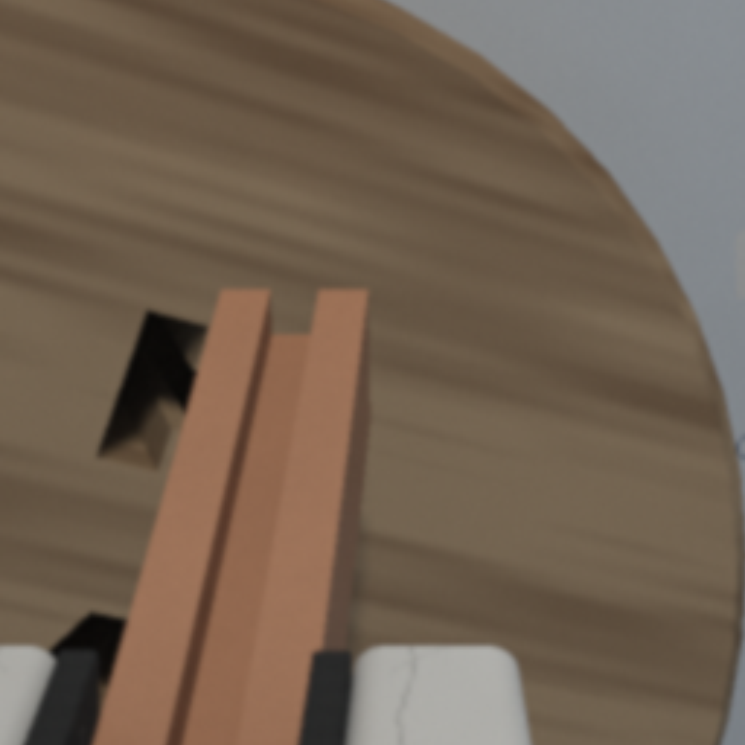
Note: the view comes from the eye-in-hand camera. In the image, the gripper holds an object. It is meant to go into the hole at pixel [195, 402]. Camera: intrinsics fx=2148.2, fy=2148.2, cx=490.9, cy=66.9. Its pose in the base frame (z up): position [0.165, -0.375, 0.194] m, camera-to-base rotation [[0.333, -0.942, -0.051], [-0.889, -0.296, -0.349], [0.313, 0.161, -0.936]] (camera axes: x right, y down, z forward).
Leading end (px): (297, 353)
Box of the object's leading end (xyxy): [230, 293, 363, 410]
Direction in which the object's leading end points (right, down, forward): [0.00, -0.32, 0.95]
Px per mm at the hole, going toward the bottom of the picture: 12.2
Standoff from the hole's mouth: 10 mm
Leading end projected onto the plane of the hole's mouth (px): (269, 317)
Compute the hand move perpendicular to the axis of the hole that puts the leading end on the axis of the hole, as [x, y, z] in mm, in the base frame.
[-8.1, 3.4, 0.0]
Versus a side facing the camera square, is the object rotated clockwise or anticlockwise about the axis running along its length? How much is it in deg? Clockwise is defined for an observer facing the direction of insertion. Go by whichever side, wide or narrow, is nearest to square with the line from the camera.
11 degrees anticlockwise
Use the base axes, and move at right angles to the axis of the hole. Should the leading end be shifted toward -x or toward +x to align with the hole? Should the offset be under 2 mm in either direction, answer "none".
-x
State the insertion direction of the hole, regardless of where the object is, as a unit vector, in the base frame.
[0.00, 0.00, -1.00]
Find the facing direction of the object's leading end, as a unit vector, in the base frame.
[0.26, -0.23, -0.94]
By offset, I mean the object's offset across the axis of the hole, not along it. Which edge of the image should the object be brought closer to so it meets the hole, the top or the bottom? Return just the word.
bottom
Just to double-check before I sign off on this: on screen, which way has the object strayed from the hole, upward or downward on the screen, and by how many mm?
Upward, 6 mm
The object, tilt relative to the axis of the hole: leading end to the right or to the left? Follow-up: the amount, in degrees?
18 degrees right
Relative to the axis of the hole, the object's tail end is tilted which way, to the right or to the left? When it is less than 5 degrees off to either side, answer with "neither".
Left
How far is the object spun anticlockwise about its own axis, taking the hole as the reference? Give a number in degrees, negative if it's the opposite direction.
+22
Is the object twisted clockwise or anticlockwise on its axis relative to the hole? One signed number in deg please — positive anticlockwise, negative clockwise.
+22
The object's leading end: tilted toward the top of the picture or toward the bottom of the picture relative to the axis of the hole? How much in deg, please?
9 degrees up
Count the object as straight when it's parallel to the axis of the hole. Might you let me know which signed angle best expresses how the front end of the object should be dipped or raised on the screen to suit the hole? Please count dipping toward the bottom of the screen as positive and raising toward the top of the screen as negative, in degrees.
+9°
